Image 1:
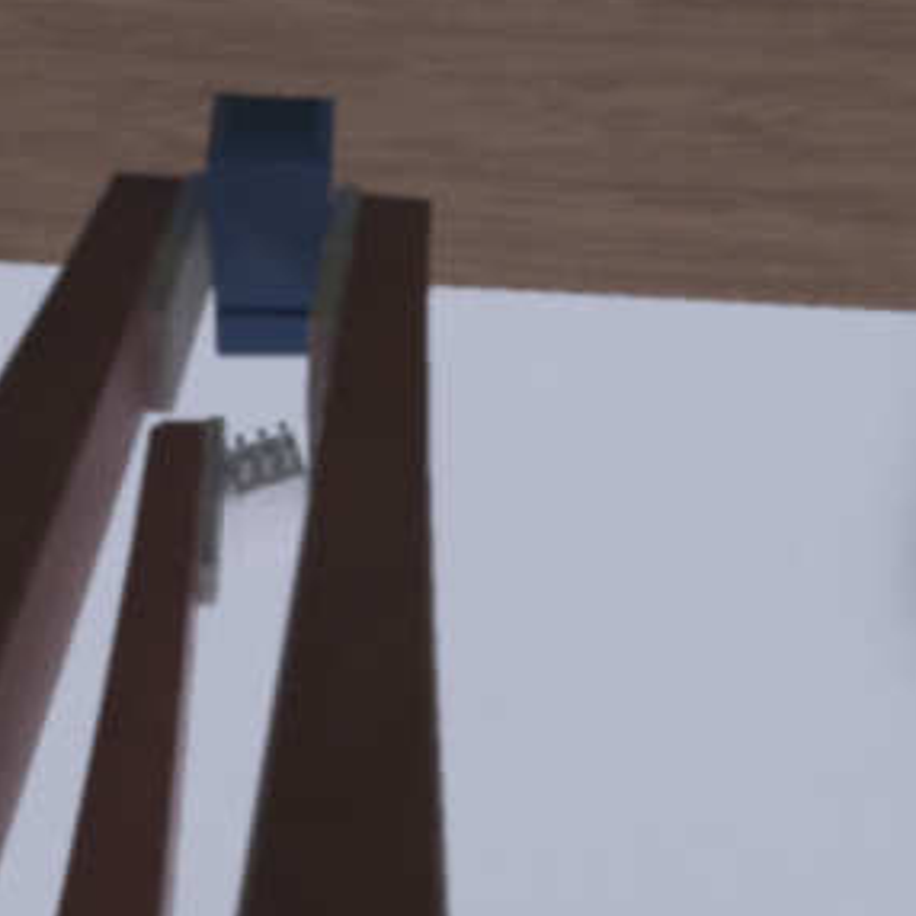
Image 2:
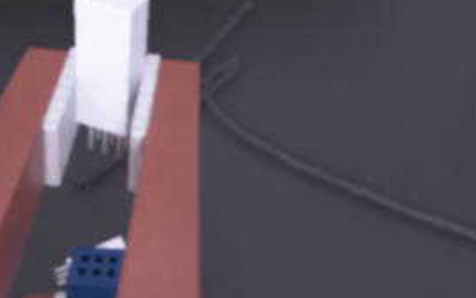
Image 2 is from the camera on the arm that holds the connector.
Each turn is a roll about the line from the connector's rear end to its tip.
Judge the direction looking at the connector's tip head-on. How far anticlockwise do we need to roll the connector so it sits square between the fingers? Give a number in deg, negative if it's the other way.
-18

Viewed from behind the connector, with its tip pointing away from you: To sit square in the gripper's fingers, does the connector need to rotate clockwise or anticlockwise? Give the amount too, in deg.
18 deg anticlockwise
